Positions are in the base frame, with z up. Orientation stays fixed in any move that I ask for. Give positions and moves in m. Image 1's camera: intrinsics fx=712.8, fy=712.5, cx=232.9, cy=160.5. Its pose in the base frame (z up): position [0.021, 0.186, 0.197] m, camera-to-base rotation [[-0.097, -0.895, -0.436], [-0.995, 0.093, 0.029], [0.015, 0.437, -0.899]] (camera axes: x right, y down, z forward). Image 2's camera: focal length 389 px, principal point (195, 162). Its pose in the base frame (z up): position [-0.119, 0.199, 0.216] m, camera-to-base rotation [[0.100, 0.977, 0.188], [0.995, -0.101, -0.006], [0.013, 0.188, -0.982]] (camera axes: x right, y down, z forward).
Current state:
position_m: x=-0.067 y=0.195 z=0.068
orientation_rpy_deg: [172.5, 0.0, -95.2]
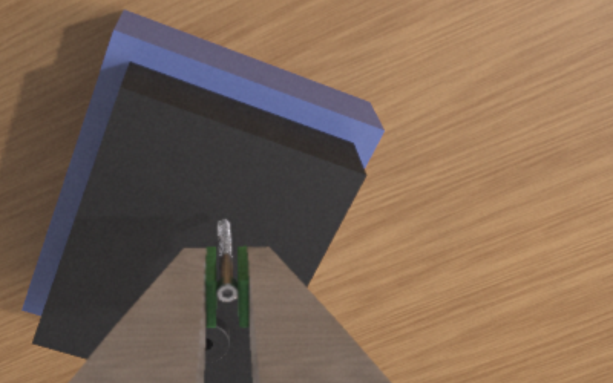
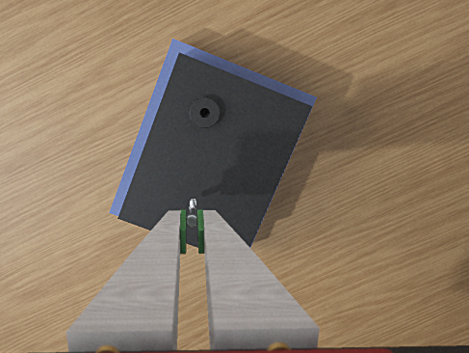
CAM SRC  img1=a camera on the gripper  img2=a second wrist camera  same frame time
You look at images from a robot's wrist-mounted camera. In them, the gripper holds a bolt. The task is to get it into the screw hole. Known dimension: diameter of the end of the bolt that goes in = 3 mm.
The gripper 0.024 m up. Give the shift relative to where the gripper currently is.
x=0.000 y=0.000 z=0.024
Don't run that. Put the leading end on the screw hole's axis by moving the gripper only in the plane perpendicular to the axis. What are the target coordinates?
x=-0.106 y=0.204 z=0.068
